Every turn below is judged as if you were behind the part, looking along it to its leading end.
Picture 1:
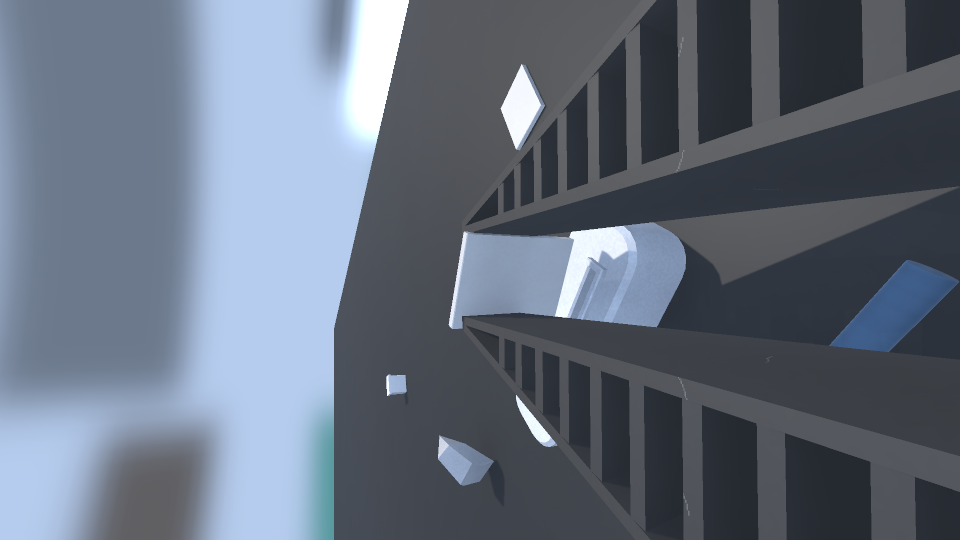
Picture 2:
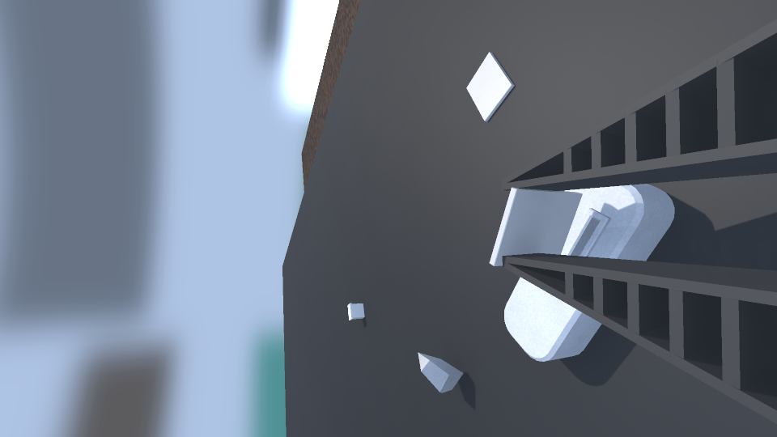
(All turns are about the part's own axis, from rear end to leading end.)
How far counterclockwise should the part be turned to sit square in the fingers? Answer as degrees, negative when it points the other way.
21
